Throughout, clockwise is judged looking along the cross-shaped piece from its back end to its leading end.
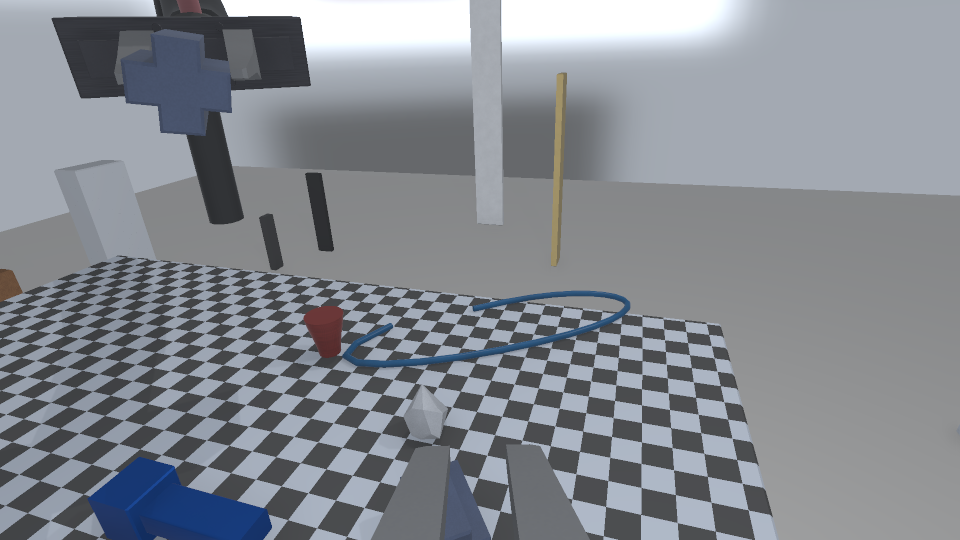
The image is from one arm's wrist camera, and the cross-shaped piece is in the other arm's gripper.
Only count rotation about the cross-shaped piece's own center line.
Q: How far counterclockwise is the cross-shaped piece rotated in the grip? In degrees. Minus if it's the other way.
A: 10.1
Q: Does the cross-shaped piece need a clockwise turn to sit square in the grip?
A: yes
